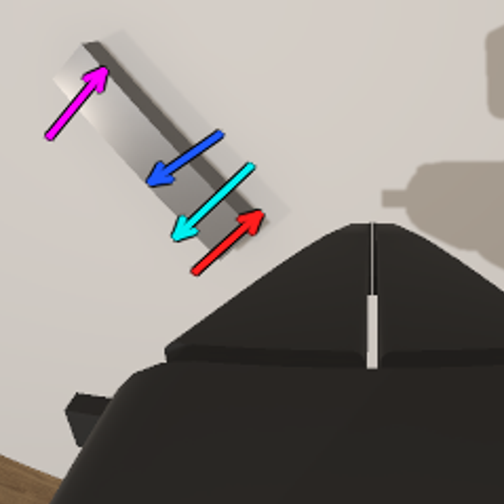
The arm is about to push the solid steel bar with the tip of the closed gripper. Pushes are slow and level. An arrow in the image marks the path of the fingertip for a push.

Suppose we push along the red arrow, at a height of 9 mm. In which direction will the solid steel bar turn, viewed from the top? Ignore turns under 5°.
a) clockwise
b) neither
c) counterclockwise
c
